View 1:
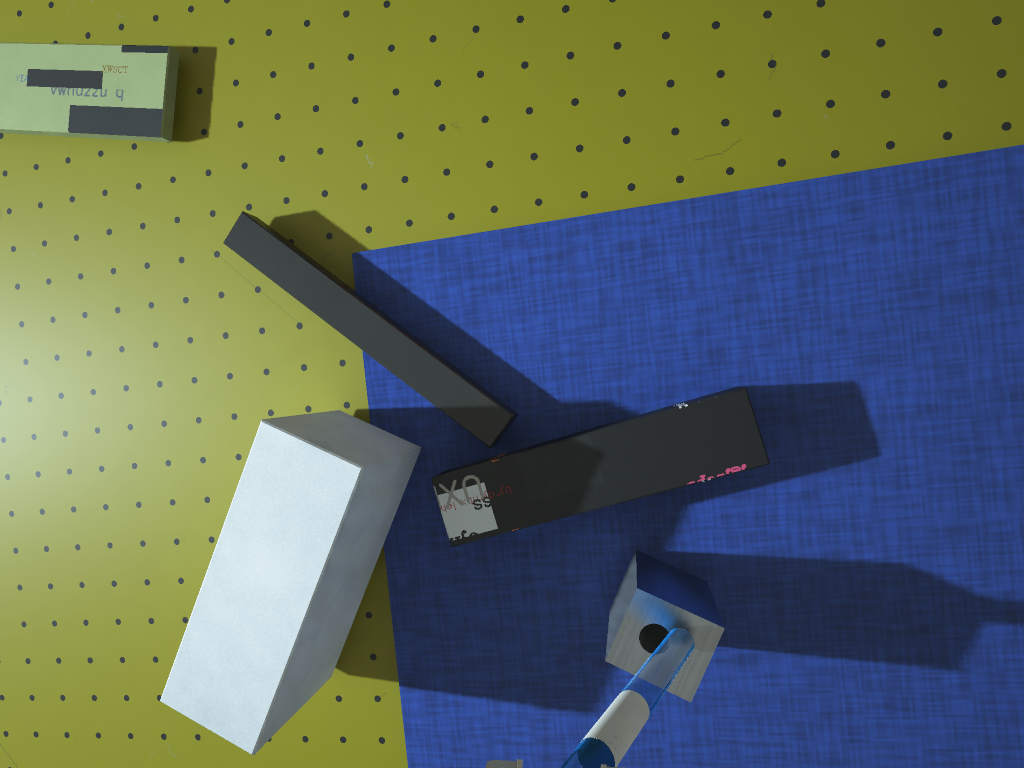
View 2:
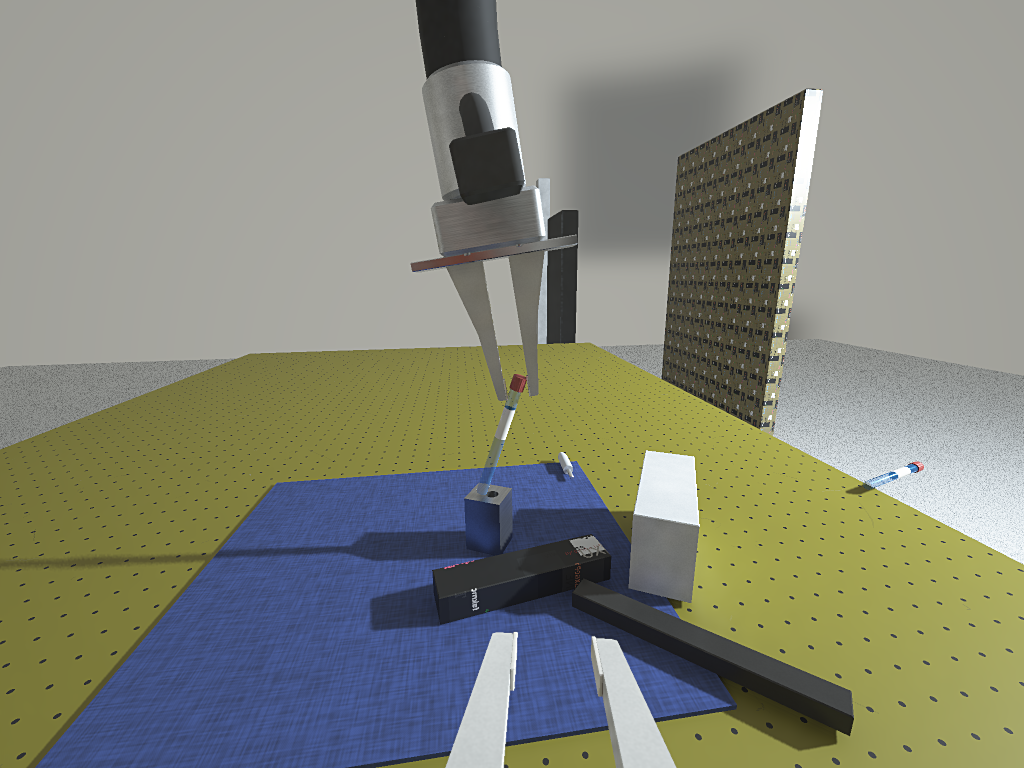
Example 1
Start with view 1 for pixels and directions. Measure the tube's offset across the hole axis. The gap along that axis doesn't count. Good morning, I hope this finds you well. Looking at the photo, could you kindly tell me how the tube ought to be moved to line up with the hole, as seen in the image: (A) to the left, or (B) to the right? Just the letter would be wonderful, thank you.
A

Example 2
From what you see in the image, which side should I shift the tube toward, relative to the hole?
The left

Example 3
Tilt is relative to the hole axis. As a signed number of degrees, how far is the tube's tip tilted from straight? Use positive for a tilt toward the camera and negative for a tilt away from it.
-4.6°

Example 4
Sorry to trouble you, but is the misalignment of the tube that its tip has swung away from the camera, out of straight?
Yes

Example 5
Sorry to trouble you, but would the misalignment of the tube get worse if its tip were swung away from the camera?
Yes

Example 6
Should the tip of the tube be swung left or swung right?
It should be swung left.

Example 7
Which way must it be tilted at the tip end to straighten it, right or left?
left
